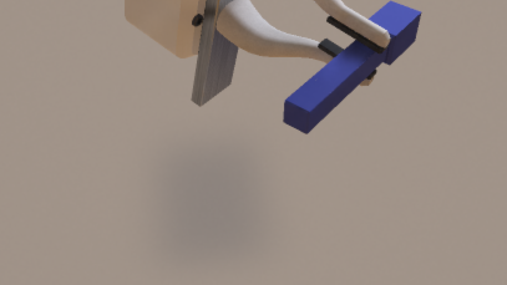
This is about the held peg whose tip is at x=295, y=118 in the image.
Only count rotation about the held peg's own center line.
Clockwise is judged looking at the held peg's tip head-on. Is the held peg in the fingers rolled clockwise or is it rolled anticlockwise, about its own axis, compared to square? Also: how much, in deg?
11° anticlockwise
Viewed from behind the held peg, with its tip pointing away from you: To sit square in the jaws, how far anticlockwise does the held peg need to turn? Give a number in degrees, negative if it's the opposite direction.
+11
